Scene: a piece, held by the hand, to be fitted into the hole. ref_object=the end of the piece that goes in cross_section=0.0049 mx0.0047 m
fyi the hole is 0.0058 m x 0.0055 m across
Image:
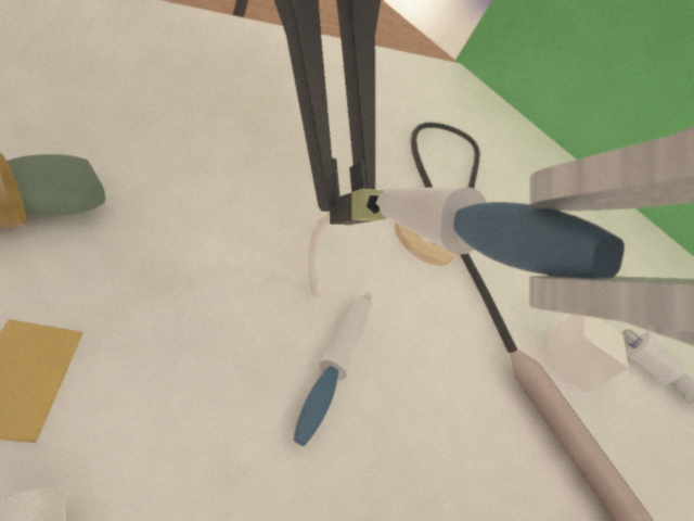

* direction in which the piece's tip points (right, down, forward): [-0.20, -0.20, 0.96]
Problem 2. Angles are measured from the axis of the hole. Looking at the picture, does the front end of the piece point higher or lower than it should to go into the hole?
higher
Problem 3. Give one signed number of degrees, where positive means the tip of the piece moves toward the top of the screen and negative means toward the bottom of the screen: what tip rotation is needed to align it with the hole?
-8
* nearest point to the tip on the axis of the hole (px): (378, 203)
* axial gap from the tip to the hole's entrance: 2 mm
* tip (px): (384, 201)
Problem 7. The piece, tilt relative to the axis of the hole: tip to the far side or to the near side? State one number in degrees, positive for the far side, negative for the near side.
16
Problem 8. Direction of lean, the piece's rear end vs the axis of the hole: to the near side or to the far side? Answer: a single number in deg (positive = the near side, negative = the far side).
16
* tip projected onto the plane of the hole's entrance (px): (380, 202)
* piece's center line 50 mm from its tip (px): (465, 221)
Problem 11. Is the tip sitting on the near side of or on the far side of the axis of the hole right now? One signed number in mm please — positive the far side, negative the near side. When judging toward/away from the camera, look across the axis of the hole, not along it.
2
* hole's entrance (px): (375, 204)
